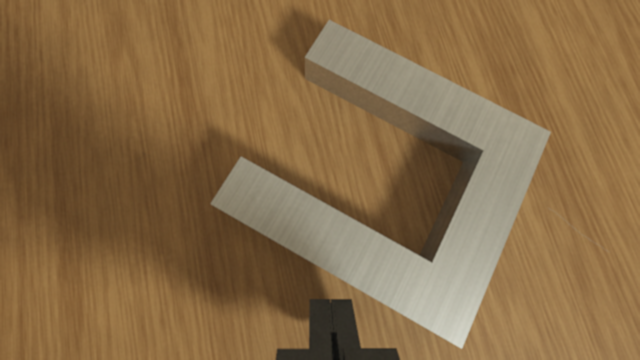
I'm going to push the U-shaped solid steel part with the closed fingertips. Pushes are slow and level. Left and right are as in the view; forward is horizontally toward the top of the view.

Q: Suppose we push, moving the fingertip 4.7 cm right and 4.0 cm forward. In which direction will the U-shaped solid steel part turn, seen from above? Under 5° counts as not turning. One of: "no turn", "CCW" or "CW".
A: CCW

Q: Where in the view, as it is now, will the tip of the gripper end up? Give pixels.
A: (424, 229)
